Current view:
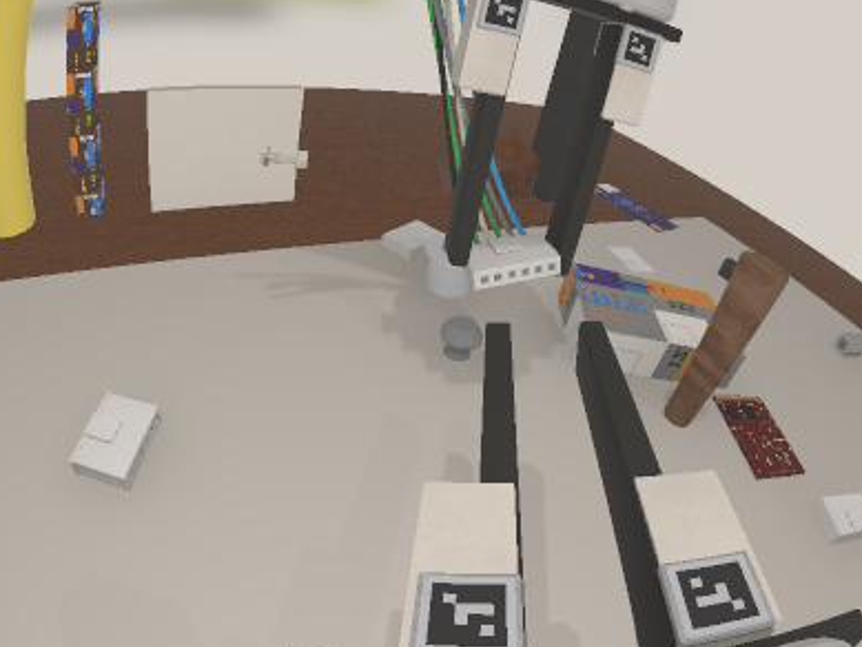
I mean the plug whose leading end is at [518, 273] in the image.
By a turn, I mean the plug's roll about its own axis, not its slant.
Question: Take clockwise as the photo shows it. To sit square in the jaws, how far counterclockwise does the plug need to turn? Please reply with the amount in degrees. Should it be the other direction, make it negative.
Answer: -16
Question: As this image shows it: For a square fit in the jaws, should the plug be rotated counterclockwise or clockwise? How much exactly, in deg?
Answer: 16° clockwise
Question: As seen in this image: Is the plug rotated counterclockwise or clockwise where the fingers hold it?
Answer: Counterclockwise
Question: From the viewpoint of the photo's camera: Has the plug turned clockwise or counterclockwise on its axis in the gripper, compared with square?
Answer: Counterclockwise
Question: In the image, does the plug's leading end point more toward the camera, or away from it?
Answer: Toward
